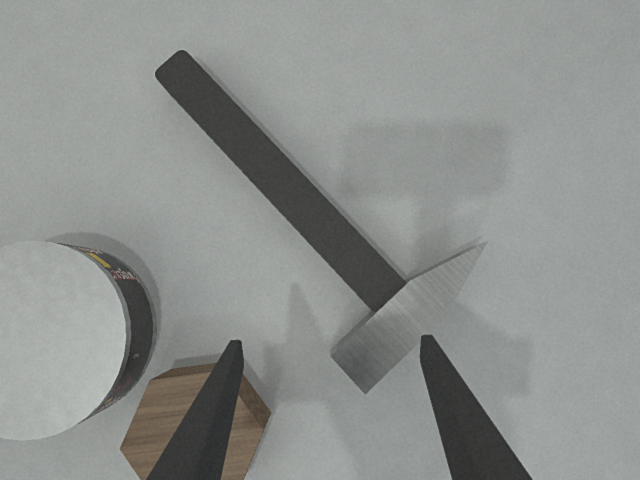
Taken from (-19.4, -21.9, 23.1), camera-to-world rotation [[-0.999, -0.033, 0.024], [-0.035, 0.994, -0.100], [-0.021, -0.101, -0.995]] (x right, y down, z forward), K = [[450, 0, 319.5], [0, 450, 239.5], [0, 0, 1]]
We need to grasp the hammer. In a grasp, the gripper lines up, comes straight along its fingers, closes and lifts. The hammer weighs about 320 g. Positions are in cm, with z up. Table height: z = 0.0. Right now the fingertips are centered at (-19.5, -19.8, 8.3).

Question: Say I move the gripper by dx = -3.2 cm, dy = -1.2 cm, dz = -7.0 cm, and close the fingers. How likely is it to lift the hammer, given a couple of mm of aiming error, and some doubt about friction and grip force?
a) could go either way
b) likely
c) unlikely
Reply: a

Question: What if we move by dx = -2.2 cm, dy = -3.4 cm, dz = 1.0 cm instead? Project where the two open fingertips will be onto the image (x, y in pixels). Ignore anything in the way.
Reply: (315, 247) and (502, 241)

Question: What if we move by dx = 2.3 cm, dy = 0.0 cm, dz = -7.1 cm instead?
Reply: (223, 328) and (342, 324)
